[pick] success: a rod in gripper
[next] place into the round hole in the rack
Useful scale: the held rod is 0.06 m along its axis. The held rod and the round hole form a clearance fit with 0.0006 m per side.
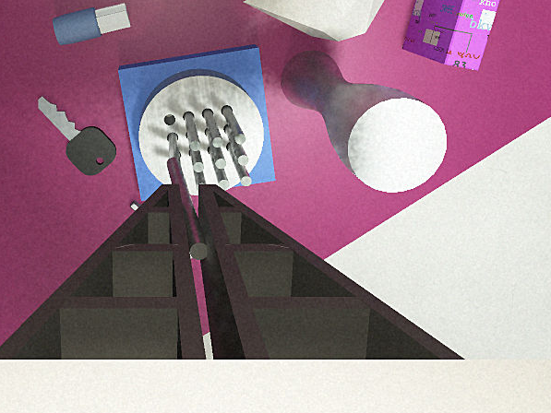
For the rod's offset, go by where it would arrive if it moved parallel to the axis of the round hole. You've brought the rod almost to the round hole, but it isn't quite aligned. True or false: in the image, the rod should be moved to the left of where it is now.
False
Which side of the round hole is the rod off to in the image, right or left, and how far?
Left, 1.3 mm
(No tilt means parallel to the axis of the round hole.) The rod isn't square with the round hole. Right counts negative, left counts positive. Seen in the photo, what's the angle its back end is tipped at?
-4°
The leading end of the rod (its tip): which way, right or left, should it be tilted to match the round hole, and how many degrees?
Right, 4°
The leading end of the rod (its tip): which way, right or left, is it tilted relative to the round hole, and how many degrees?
Left, 4°
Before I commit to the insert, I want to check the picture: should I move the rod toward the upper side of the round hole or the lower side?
Move it toward the lower side in the picture.
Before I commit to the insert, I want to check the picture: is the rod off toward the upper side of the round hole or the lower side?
It's off toward the upper side in the picture.
